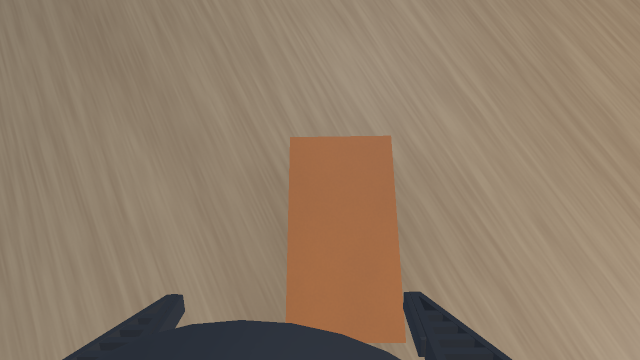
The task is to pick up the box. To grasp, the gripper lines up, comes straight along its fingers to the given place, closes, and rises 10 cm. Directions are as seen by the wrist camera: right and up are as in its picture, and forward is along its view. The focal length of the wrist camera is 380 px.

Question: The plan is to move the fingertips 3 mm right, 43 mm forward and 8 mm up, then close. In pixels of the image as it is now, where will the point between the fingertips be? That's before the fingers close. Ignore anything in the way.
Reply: [308, 243]

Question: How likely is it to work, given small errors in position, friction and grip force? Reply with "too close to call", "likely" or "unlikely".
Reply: unlikely

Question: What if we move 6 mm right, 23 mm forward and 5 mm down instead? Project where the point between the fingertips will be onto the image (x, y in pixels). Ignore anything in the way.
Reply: [316, 293]

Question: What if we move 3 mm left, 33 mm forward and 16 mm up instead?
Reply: [291, 227]

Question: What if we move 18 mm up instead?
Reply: [293, 234]

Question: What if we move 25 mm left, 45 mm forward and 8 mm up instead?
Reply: [236, 242]

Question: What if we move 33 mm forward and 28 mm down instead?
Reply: [299, 349]

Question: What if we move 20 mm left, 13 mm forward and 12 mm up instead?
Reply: [230, 249]

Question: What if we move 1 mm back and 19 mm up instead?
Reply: [292, 229]
